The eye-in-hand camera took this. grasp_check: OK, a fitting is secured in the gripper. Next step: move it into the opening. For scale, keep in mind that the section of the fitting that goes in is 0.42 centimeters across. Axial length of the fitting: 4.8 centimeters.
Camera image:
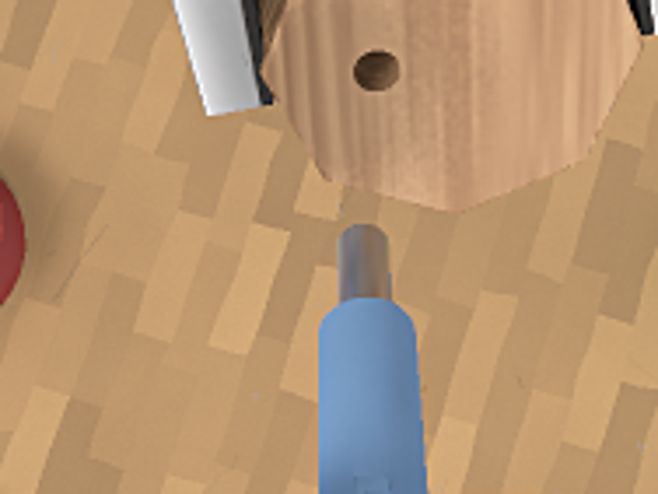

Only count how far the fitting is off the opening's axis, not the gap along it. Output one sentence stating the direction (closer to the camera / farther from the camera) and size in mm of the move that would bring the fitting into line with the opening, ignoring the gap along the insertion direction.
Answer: Move it 1.6 mm closer to the camera.
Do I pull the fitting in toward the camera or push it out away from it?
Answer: Pull it in toward the camera, 1.6 mm.
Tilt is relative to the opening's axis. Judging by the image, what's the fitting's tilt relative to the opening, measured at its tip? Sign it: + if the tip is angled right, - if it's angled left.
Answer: 2°
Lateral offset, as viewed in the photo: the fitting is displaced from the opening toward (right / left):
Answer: Left
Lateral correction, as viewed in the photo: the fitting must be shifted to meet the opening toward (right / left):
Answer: Right
